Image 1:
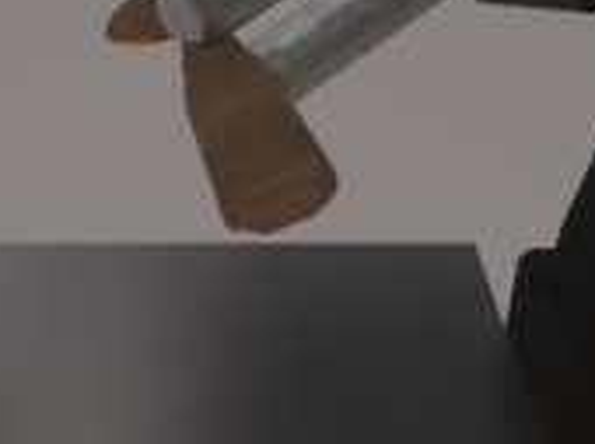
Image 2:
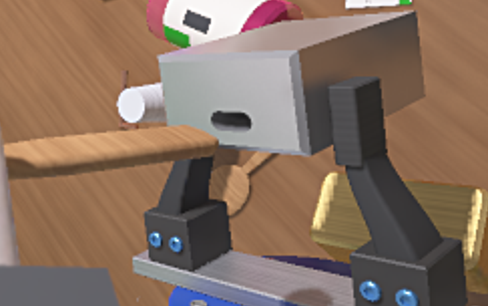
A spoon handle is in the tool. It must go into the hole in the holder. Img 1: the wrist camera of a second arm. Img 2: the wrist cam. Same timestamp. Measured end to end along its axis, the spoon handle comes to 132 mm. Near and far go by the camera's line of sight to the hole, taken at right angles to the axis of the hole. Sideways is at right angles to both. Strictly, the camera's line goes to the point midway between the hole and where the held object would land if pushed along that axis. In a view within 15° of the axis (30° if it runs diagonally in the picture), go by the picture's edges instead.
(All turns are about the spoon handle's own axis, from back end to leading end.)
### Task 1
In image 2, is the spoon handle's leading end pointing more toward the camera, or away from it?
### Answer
Away
